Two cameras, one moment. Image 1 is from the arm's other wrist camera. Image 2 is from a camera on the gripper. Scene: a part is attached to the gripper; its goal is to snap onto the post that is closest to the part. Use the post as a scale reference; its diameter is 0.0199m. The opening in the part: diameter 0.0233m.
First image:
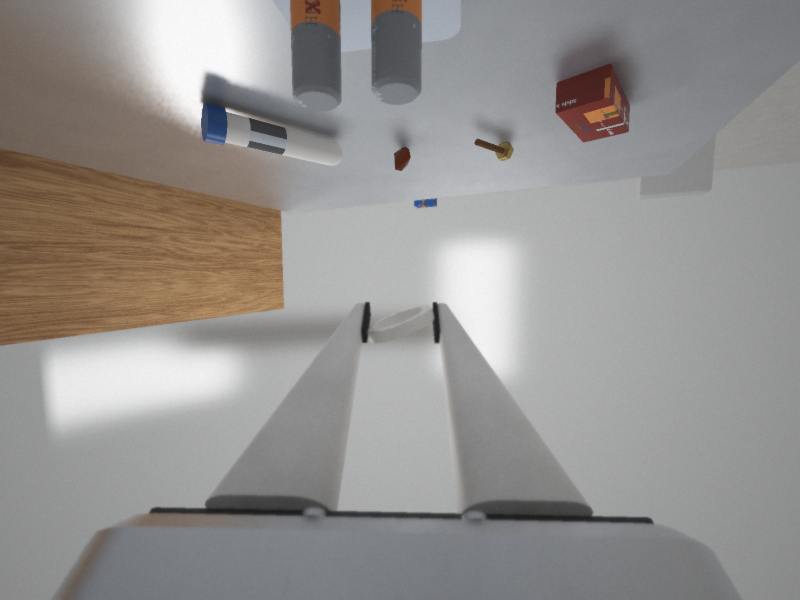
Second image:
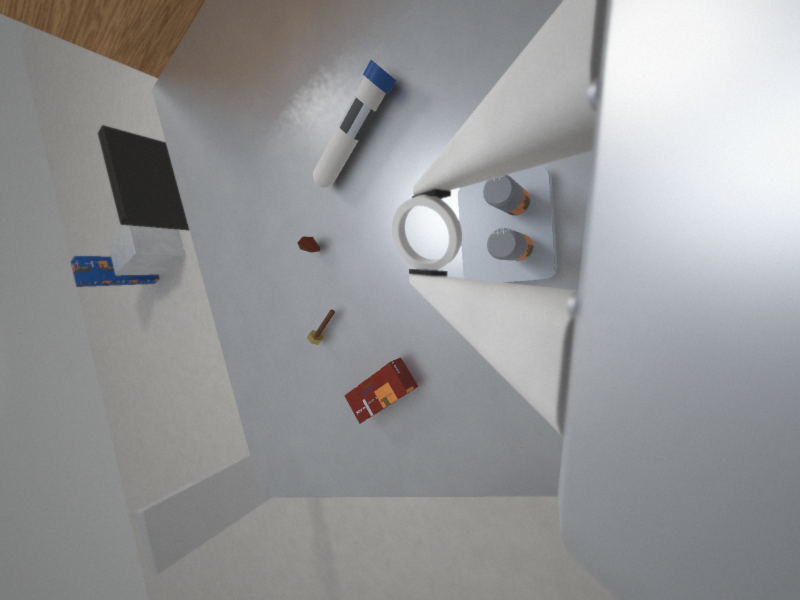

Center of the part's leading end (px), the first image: (398, 317)
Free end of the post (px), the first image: (396, 94)
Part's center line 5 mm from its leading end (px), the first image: (402, 328)
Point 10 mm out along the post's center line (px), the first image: (396, 120)
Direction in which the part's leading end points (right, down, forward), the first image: [-0.35, -0.92, -0.14]
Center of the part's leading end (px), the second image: (428, 232)
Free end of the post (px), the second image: (501, 243)
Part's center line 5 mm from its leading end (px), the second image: (422, 235)
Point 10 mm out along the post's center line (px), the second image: (497, 242)
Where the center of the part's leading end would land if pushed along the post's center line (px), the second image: (494, 244)
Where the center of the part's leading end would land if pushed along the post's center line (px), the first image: (397, 100)

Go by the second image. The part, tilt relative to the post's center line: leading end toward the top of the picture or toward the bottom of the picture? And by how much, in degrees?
Up, 20.9°

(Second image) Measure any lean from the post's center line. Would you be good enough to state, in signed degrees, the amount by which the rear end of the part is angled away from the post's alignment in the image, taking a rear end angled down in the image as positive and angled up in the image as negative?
+20.9°

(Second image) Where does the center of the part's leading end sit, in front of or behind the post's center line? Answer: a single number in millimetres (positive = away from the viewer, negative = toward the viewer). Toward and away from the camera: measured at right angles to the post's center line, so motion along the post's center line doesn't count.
+4.3

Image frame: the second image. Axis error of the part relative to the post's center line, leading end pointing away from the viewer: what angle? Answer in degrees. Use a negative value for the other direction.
-0.3

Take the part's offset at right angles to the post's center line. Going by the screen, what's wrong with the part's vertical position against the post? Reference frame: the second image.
It's low
